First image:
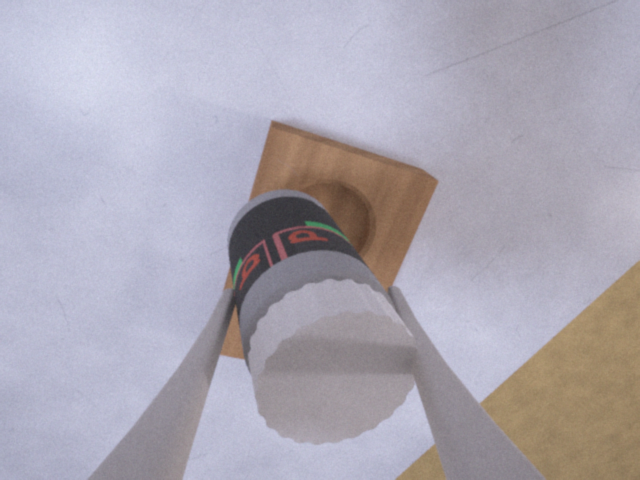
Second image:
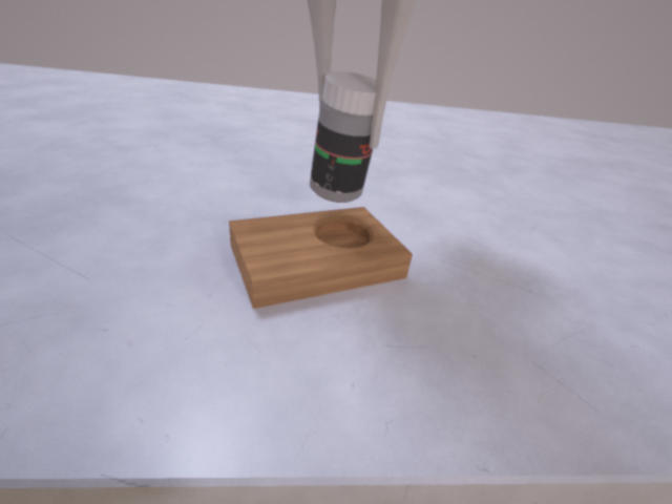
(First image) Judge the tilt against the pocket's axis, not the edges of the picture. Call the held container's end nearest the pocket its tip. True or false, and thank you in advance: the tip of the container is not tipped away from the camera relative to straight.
True
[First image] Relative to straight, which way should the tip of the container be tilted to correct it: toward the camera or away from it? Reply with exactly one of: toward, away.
away
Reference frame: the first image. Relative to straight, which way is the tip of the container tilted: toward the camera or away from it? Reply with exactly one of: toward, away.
toward
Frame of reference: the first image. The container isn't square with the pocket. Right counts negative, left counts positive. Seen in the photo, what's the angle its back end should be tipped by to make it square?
8°
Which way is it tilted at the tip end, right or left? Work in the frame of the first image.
left
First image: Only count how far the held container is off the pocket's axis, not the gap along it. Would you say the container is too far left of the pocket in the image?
Yes
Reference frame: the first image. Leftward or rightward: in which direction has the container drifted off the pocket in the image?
Leftward
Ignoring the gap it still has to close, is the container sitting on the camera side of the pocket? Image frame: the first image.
Yes
